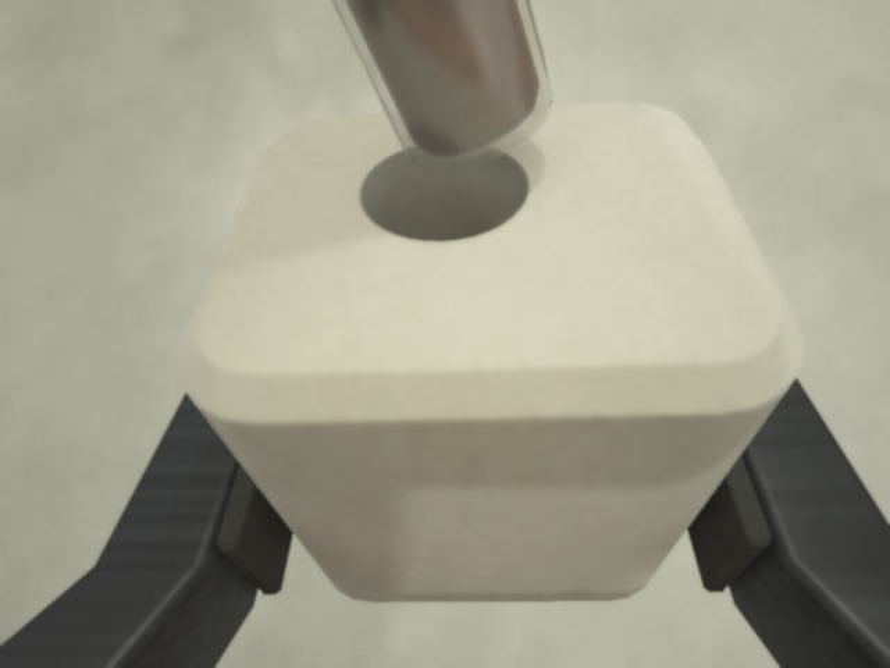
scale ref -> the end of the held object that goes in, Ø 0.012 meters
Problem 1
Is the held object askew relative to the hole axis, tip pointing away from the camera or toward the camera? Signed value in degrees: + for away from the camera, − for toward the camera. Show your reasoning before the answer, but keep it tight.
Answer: If it were straight, the held object would be seen about 61° from end-on
It's seen about 67° from end-on
Its tail end leans 67 - 61 = 6° away from the camera, so its tip points toward the camera
Final answer: -6

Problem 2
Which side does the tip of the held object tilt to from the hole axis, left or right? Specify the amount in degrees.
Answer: right, 19°

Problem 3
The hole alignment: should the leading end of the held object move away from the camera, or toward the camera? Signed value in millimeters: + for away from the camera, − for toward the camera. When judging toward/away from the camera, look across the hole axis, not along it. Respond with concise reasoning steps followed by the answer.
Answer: Tip at (481, 129), hole at (444, 186)
Gap along the axis ≈ 2.4 mm
Pushed straight in, it lands at (481, 157)
Its miss has a component of 26.5 px away from the camera
Scale that way ≈ 7.34 px/mm
Offset = 26.5 / 7.34 = 3.6 mm
Final answer: -3.6

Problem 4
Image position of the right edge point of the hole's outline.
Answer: (528, 181)

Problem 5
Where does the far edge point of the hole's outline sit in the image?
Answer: (443, 141)

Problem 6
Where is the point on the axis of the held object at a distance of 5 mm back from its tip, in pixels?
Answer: (456, 65)

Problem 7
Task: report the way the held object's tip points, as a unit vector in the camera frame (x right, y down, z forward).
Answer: [0.38, 0.66, 0.65]
